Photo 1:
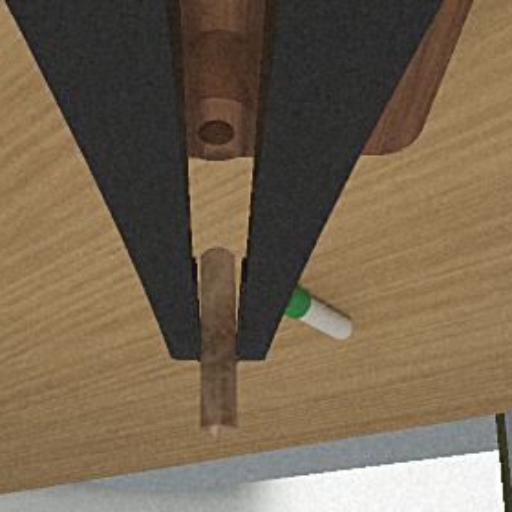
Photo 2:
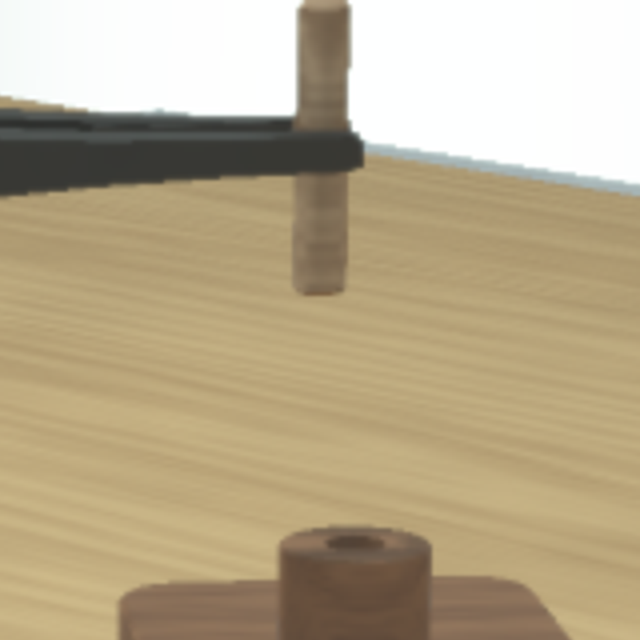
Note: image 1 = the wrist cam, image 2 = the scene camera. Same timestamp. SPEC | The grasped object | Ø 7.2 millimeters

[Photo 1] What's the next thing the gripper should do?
Move the grasped object 0.07 cm left and 0.55 cm farther from the camera. Then slide it straight in.
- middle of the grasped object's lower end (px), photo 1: (217, 255)
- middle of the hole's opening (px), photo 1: (216, 133)
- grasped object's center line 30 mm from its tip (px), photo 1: (218, 393)
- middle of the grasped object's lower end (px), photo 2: (319, 292)
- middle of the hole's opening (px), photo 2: (355, 543)
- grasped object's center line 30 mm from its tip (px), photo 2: (323, 63)
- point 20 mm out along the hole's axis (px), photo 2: (359, 396)
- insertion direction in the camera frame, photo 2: [0.01, 0.95, 0.31]
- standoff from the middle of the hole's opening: 3.39 cm
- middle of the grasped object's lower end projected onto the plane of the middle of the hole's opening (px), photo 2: (313, 542)
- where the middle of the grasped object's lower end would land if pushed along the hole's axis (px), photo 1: (219, 115)
